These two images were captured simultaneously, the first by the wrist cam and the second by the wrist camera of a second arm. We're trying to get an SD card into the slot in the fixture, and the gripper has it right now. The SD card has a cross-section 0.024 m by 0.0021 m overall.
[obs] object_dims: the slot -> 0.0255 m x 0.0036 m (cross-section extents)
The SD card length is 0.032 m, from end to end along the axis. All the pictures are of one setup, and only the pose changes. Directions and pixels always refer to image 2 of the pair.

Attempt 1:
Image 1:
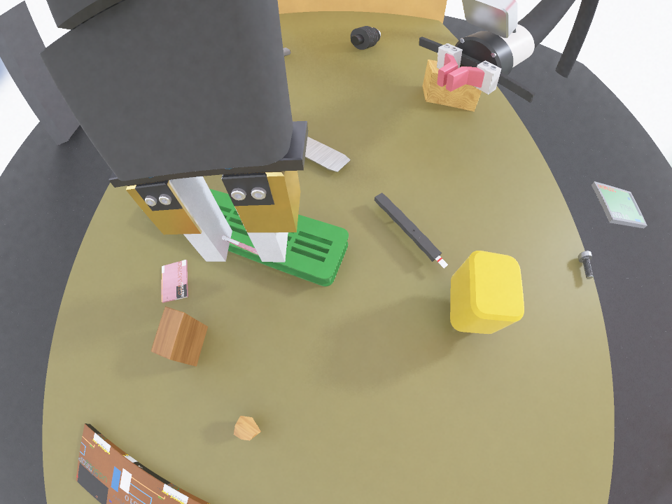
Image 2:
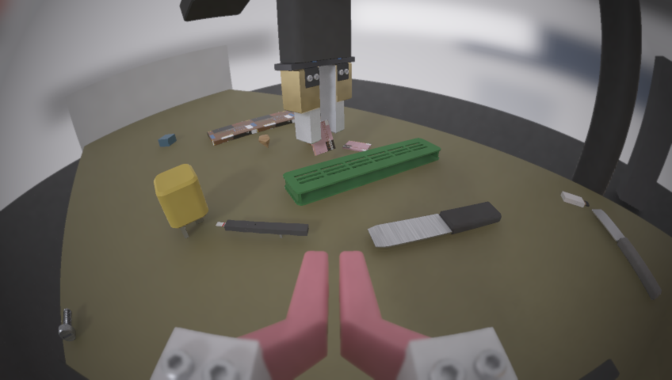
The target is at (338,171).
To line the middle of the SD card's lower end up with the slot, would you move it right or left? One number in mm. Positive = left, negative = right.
-13
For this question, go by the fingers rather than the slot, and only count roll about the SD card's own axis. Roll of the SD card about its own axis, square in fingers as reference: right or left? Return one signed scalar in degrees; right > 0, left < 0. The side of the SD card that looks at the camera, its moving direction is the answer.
-21
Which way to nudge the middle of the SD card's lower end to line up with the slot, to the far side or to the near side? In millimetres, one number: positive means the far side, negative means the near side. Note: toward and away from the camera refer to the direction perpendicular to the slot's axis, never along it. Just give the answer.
-26
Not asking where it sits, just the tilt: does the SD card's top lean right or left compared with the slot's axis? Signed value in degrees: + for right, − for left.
-13
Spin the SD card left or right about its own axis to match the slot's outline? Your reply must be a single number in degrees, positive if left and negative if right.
-1
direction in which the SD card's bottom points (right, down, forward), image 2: [0.26, 0.90, 0.35]

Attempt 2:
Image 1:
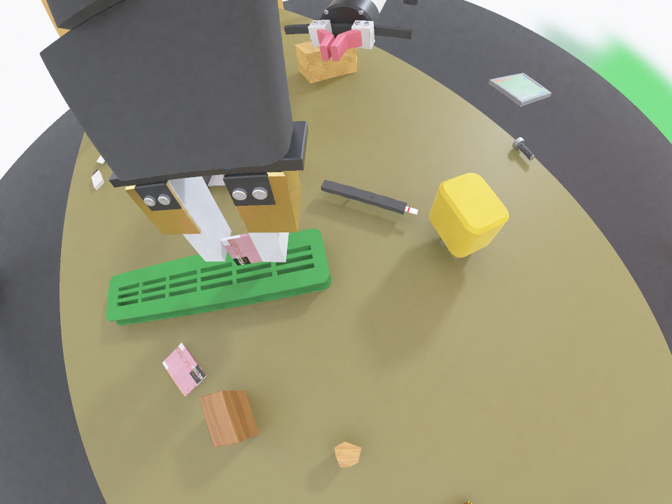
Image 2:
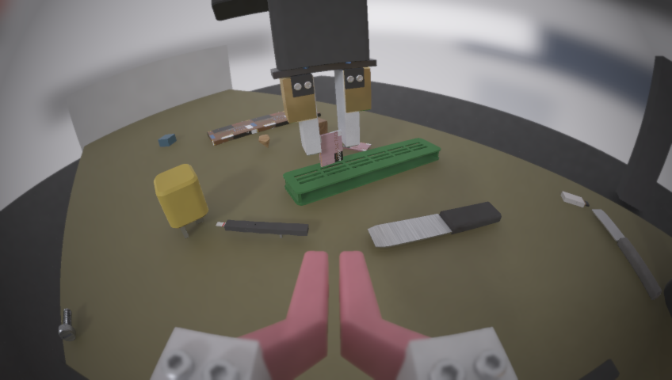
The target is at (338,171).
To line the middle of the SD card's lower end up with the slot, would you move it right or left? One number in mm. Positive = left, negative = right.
-6
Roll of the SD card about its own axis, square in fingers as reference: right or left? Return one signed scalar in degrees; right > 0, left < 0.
11
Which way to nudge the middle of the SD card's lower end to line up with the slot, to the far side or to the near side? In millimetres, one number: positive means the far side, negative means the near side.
-3
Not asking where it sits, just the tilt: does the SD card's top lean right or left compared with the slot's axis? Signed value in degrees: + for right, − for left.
-3
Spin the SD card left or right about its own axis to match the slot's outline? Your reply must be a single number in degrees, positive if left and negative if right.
-1
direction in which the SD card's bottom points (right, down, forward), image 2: [0.07, 0.79, 0.61]

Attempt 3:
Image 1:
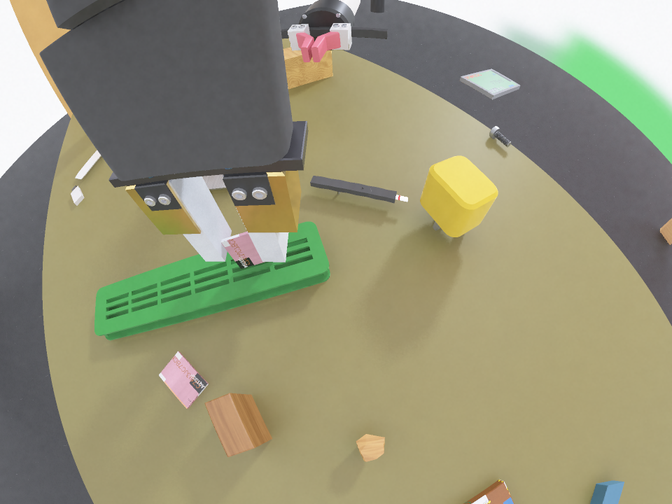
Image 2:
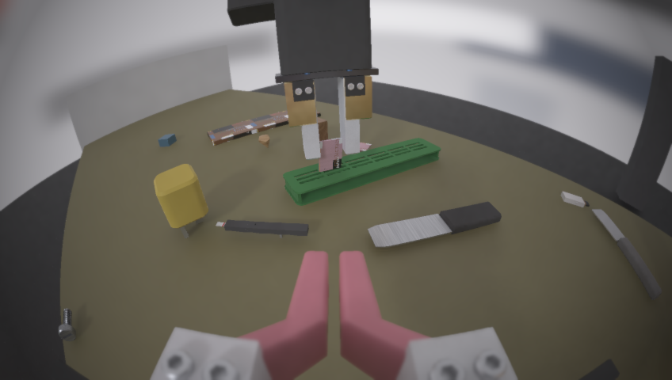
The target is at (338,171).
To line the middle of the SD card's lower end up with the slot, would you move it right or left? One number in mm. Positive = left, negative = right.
-9
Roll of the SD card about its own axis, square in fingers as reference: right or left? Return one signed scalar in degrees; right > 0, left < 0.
16
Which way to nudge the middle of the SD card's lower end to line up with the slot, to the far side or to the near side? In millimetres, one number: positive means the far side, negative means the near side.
-3
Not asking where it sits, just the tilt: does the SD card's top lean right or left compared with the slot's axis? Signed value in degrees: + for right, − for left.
4
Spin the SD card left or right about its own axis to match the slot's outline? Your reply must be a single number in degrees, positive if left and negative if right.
-2
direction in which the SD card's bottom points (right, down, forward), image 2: [-0.04, 0.81, 0.59]
